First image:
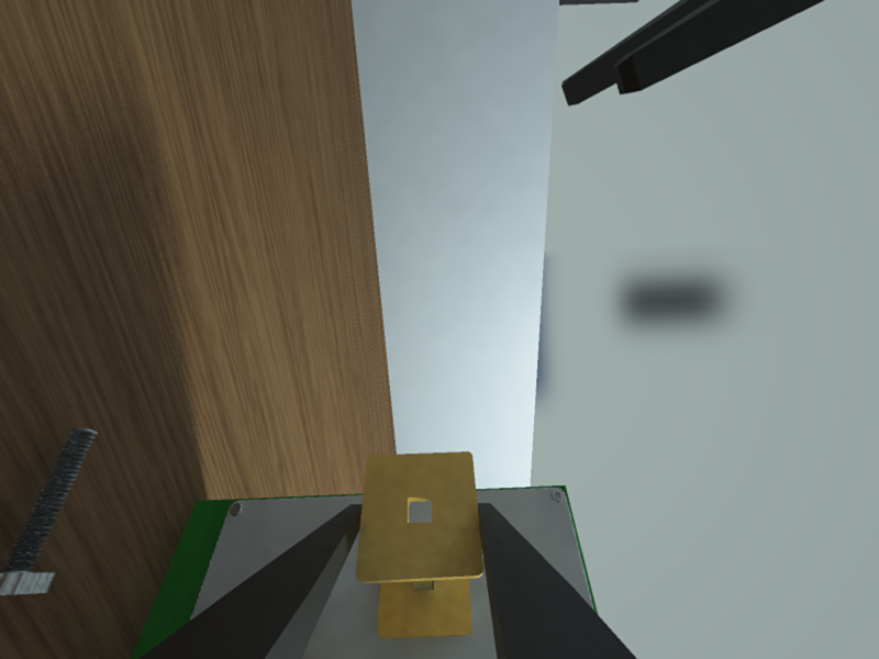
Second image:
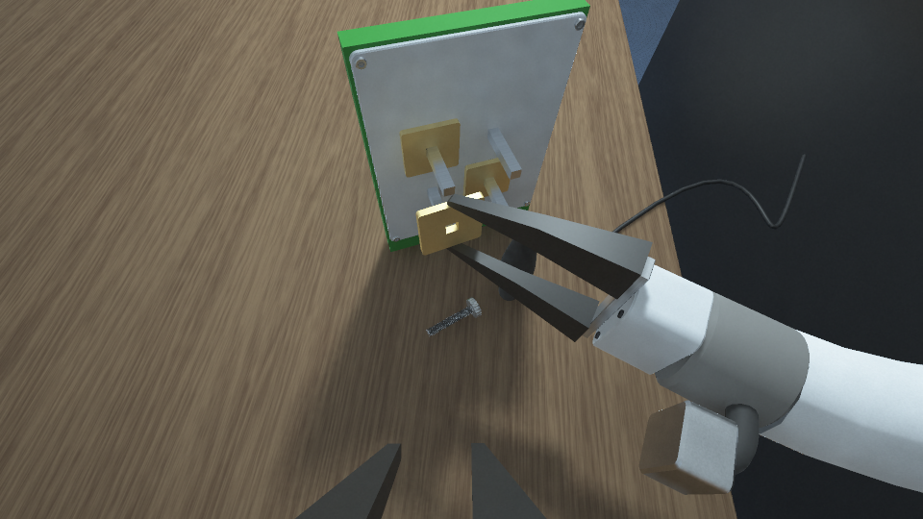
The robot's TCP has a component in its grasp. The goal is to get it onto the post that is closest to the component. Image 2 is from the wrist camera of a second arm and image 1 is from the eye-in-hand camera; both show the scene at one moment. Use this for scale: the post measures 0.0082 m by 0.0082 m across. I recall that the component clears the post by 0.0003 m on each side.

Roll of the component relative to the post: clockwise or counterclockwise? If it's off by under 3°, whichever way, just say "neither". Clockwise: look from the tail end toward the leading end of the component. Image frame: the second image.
neither

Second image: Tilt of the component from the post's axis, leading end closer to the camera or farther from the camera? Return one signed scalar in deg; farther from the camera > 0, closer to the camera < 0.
+1

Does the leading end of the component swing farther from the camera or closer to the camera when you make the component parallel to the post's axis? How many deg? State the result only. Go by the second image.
closer, 1°

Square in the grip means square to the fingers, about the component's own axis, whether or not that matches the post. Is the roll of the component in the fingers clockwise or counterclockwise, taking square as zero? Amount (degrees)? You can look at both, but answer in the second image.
counterclockwise, 3°

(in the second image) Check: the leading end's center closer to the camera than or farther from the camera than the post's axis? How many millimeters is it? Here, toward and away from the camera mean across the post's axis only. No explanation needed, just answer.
closer, 4.5 mm

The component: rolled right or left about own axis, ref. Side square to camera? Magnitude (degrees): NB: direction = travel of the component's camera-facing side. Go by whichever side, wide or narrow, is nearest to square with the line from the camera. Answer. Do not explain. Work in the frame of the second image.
right, 15°

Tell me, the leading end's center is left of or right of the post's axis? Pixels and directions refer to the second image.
left
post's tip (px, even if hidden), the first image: (418, 558)
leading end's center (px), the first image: (420, 513)
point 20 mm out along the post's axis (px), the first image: (414, 544)
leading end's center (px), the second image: (449, 222)
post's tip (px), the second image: (449, 191)
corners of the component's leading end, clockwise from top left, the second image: (415, 211), (481, 190), (478, 231), (420, 250)
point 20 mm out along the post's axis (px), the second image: (459, 213)
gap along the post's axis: 26.1 mm
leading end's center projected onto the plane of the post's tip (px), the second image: (437, 192)
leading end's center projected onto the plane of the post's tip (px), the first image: (424, 534)

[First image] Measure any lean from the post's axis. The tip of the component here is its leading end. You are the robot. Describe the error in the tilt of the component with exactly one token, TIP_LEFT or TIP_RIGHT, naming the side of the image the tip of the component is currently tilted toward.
TIP_LEFT

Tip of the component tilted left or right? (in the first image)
Left
